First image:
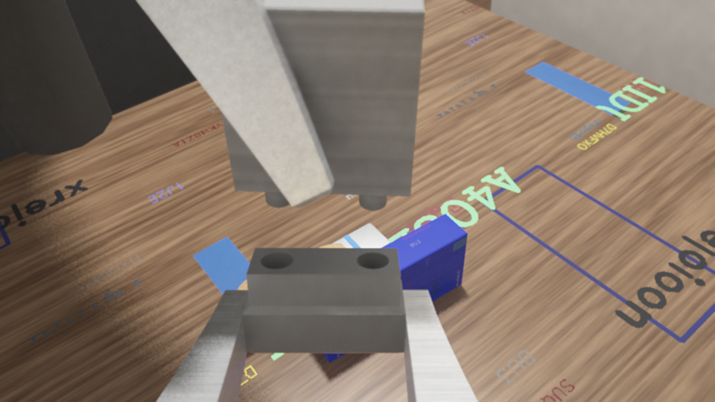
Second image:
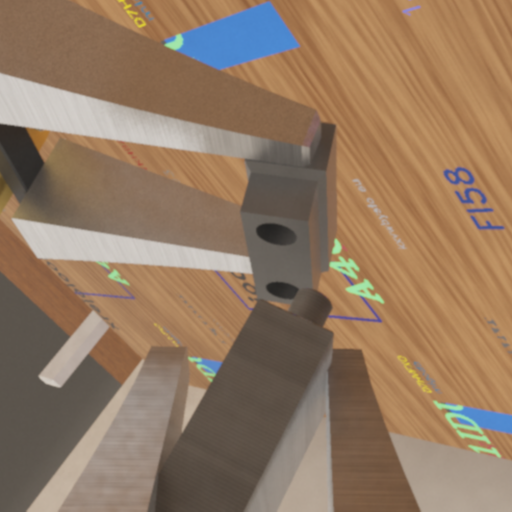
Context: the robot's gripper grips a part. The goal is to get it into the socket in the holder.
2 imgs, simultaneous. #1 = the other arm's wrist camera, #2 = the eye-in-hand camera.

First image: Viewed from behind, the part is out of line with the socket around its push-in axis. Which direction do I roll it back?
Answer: Counterclockwise

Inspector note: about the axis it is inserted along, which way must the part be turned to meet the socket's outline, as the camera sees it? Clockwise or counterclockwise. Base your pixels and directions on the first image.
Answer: counterclockwise

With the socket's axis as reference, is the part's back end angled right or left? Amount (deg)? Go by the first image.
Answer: 1° left

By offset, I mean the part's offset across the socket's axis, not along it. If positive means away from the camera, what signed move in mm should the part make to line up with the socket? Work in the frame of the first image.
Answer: -10 mm

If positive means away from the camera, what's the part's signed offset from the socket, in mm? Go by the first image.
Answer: +10 mm

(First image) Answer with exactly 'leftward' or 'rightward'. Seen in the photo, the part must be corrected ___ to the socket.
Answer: leftward

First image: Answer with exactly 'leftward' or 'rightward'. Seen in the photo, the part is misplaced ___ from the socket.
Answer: rightward

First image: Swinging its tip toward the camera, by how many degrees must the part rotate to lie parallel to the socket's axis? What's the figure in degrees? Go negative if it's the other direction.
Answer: 15
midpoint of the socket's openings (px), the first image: (324, 260)
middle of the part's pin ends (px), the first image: (326, 202)
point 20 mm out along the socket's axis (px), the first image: (323, 188)
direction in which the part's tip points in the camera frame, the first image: [0.00, 0.77, 0.64]
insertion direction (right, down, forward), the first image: [0.00, 0.91, 0.41]
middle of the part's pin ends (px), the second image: (315, 323)
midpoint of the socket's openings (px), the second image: (280, 264)
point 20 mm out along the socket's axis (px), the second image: (259, 352)
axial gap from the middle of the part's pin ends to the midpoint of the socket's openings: 12 mm
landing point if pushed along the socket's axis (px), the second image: (326, 271)
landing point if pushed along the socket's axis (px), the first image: (327, 242)
